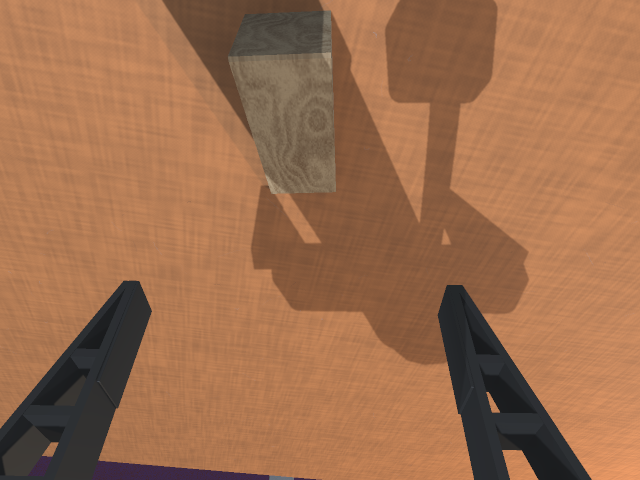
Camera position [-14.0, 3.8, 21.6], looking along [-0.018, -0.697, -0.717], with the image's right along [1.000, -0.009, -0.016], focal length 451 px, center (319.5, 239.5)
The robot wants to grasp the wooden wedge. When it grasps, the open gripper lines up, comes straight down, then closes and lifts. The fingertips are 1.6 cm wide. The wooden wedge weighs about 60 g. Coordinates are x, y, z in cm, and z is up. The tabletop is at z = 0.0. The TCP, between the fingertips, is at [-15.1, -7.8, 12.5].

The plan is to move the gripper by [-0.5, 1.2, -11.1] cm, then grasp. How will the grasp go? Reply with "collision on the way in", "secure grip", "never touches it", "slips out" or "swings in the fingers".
secure grip

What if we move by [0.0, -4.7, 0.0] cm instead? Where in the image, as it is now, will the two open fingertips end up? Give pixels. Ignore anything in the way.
[178, 370] and [420, 374]

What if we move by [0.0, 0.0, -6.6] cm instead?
[191, 175] and [414, 177]
